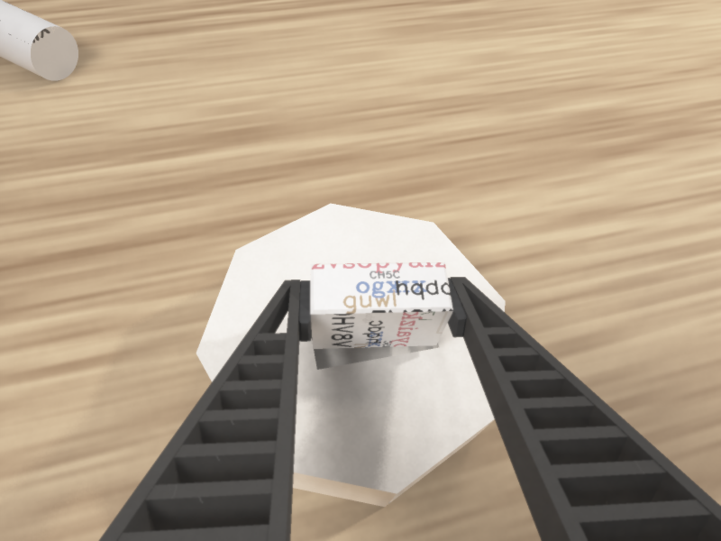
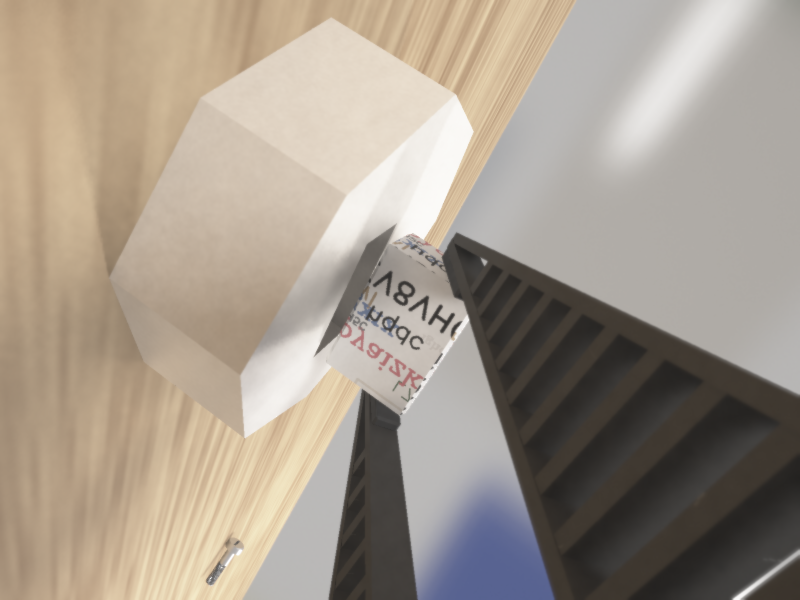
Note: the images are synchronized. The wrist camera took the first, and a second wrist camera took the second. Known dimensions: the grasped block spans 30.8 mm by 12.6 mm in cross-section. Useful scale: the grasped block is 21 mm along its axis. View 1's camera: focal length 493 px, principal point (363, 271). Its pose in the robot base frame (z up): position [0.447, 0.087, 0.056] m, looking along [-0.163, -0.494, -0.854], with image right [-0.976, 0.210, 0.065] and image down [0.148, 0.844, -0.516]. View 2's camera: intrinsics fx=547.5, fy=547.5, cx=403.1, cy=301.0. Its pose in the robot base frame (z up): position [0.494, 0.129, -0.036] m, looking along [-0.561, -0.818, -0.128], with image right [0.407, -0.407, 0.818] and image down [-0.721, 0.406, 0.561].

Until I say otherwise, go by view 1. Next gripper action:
Turn the grasped block 8.9° counterclockwise, as seen from its rear end. Move the grasped block 0.5 mm right and 1.3 mm toward the camera. Then guide it straight in.
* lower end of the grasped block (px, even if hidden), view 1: (373, 325)
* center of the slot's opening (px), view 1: (373, 334)
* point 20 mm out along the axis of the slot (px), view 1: (380, 297)
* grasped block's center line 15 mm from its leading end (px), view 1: (378, 297)
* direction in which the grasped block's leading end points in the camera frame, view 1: [-0.06, 0.52, 0.85]
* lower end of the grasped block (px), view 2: (366, 296)
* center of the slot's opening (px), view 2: (354, 292)
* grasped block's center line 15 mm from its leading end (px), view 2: (424, 336)
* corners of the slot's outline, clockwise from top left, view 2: (367, 243), (397, 222), (343, 330), (313, 357)
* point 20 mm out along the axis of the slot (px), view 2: (432, 346)
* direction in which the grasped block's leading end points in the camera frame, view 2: [-0.82, -0.56, 0.13]
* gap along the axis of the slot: 2.5 mm
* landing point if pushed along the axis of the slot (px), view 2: (357, 289)
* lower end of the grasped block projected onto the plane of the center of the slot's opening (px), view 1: (372, 329)
